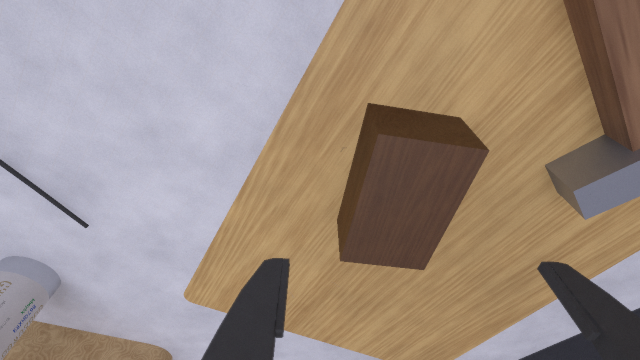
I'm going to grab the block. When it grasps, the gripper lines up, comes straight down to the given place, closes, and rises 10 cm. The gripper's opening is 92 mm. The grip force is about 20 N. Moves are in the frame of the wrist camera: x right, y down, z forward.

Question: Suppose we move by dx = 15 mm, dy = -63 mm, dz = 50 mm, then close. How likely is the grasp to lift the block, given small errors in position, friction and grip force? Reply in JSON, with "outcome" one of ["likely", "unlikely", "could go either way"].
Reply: {"outcome": "unlikely"}

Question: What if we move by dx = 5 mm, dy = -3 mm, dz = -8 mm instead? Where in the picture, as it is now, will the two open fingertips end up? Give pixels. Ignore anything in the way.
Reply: [302, 259] and [568, 262]

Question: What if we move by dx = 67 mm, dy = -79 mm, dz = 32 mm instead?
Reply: [440, 74] and [633, 79]
